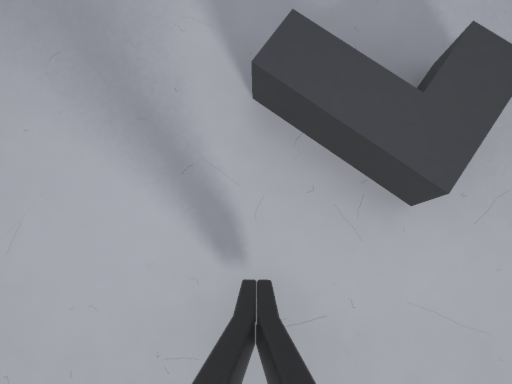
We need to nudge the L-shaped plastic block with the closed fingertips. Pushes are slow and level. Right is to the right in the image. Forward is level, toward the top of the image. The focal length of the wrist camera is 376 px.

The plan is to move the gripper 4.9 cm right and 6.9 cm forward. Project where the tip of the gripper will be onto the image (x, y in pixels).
(373, 123)

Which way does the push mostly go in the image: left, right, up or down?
up

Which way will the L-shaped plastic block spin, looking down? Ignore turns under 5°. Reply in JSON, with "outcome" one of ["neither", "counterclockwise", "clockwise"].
{"outcome": "neither"}

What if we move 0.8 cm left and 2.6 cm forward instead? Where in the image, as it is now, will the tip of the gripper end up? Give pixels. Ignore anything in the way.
(236, 227)
